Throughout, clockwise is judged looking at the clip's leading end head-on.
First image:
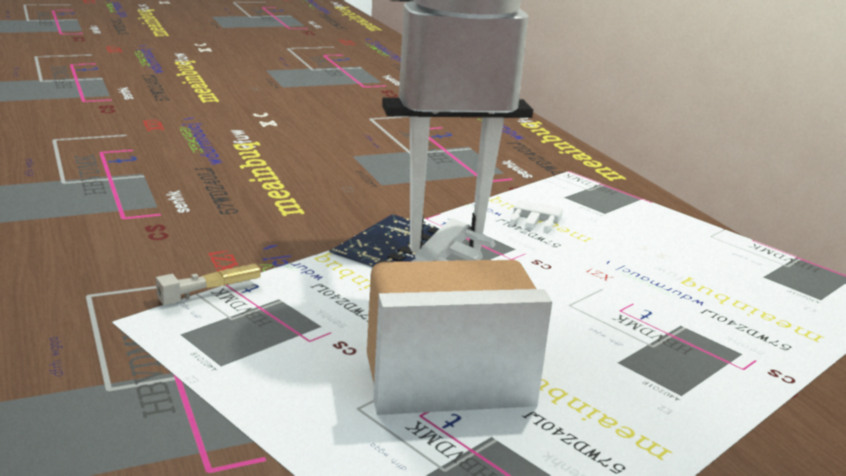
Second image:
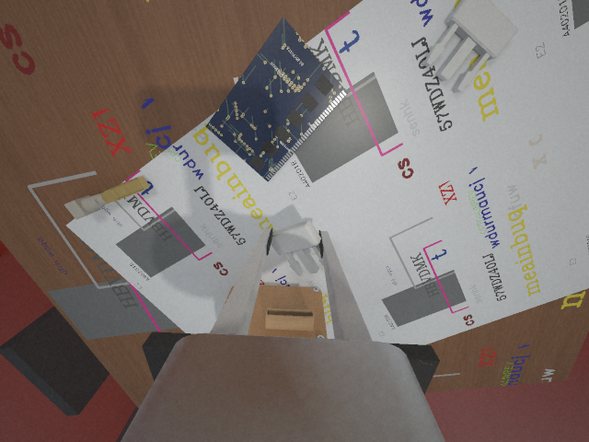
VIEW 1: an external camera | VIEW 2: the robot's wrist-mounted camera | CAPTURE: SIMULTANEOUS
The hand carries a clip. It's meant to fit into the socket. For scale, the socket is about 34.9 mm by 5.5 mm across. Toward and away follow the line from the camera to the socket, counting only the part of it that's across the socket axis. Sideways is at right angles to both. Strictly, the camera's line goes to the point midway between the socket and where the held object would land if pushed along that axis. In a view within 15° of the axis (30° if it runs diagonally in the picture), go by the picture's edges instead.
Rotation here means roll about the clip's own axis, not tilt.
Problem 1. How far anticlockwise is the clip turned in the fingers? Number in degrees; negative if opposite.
29
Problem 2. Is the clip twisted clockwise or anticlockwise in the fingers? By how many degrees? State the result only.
29 deg anticlockwise
